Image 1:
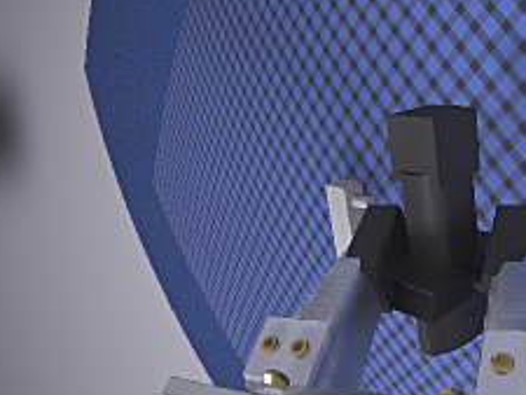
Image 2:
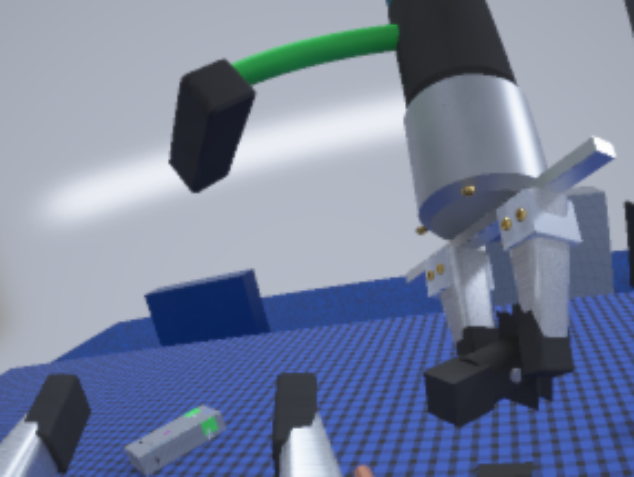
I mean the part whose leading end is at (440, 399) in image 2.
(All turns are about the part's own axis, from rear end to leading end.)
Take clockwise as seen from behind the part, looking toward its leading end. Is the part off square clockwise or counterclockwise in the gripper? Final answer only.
counterclockwise
